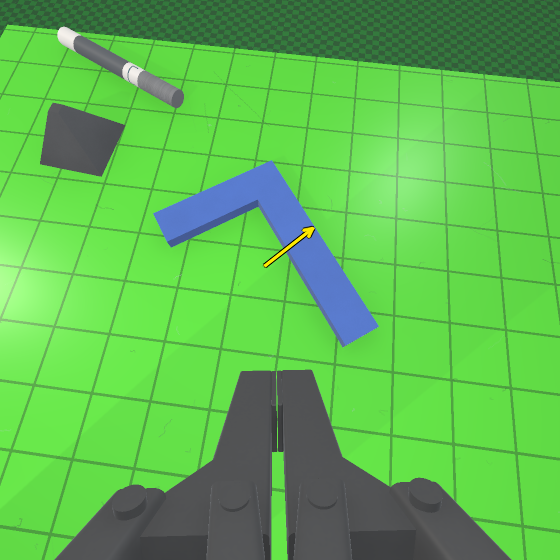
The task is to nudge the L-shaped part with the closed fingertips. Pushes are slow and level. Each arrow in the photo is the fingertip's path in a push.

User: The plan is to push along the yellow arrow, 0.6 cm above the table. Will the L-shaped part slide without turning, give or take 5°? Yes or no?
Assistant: No
